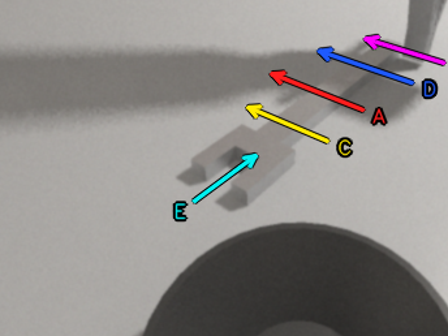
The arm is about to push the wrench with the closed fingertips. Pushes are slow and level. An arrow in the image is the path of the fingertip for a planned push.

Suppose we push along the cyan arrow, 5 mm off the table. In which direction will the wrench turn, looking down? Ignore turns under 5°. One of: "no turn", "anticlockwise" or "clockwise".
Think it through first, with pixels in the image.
The push goes from (194, 201) to (255, 155).
In the image, it goes mostly right.
The center of mass is at (319, 103).
The push's line passes through the center of mass.
Pushing right, through the center of mass, slides it with almost no turn.
Answer: no turn
